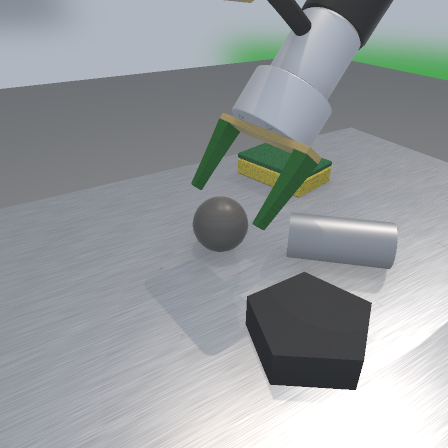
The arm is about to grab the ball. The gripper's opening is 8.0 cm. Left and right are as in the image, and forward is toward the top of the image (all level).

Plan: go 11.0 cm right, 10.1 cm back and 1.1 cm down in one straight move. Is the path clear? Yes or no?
No
